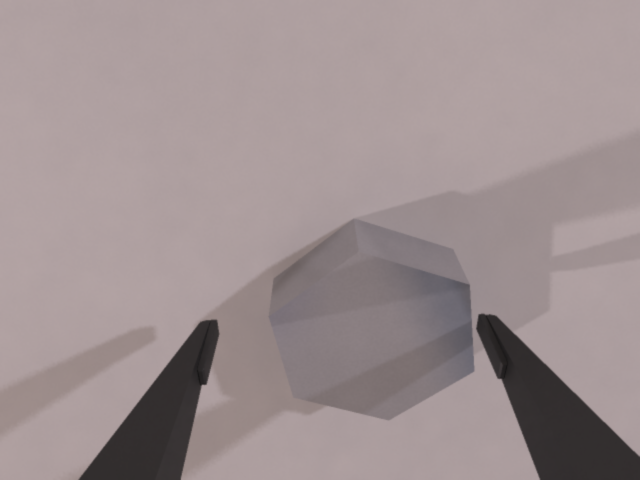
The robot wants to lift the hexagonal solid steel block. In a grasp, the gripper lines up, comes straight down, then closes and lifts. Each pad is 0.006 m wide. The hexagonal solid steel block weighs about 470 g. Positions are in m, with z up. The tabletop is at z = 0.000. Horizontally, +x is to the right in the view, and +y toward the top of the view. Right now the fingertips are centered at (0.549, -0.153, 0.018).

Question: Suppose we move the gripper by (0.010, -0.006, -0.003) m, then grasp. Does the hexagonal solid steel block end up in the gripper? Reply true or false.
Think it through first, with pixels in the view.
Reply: Open fingertips: (255, 336) and (504, 331)
Their height above the table: 0.016 m
Way in: clear.
The fingers overlap it by 0.004 m from their tips.
Width at the pads: 0.060 m
Once gripped, the pads press on it about 10° from head-on.
Weight: about 470 g
Center of mass: (372, 324), 0.001 m horizontally from the middle of where it's gripped
The pads can hold that.
Answer: true

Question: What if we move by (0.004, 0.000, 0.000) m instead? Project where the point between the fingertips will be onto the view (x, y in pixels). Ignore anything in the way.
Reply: (361, 323)

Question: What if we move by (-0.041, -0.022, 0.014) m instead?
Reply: (212, 410)

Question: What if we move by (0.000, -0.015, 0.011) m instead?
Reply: (348, 388)

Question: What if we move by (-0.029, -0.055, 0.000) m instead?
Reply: (261, 446)

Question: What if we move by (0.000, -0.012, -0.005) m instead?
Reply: (345, 343)
